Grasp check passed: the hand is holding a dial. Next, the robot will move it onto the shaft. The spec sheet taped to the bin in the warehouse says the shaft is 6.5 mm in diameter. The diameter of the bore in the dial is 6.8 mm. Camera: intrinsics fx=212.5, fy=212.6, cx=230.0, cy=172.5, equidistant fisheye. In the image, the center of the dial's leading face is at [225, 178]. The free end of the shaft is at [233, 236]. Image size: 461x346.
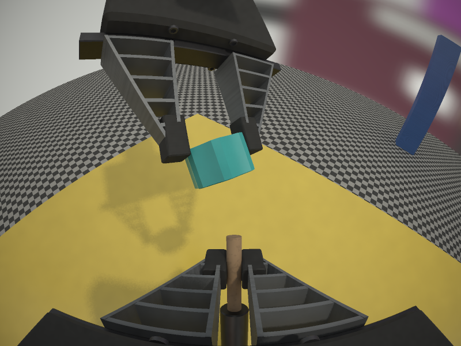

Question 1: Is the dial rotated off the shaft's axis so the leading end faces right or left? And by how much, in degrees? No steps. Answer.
right, 19°
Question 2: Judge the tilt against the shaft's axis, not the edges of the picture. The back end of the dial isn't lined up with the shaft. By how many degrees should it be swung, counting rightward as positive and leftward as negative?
+19°
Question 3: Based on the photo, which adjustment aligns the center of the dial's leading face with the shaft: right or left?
right
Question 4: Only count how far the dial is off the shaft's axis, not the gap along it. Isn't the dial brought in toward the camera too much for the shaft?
No
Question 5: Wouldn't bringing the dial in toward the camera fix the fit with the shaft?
Yes
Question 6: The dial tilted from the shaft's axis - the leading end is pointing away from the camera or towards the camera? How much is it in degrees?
away, 7°
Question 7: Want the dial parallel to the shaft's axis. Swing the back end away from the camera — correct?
yes
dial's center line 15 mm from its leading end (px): [214, 146]
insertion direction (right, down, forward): [0.01, 1.00, -0.07]
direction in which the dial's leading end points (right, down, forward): [0.33, 0.94, 0.05]
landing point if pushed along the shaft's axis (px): [226, 234]
